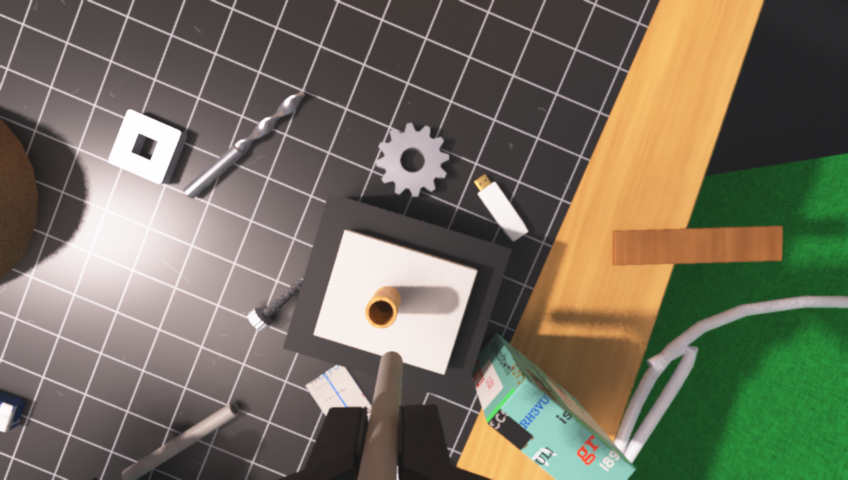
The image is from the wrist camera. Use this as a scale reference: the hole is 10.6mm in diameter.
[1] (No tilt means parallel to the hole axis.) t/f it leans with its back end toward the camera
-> false

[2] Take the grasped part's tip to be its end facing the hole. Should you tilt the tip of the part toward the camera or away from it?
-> away

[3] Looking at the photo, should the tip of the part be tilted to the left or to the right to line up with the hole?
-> To the right.

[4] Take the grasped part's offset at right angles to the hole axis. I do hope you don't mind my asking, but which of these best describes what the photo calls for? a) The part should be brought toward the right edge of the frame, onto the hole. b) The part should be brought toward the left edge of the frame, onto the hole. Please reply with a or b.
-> b

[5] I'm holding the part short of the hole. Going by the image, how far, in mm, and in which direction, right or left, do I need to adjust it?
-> 10 mm, left

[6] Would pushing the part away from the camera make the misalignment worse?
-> Yes

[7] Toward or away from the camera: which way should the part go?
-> Toward the camera

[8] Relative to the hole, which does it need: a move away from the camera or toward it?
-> toward
